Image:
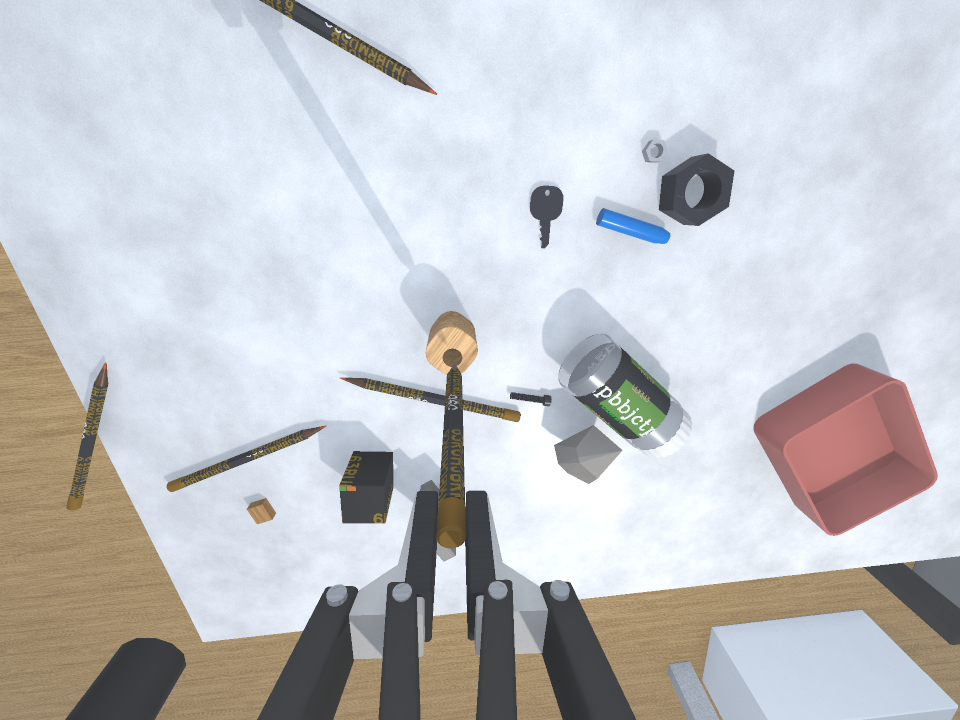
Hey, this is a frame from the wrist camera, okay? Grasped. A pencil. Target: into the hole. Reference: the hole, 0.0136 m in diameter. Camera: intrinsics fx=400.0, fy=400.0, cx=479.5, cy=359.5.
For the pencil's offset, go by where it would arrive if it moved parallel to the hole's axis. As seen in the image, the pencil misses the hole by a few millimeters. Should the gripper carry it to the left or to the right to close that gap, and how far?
To the left, 1.5 mm
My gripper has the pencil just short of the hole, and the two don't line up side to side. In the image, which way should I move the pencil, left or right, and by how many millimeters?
Left, 1.5 mm
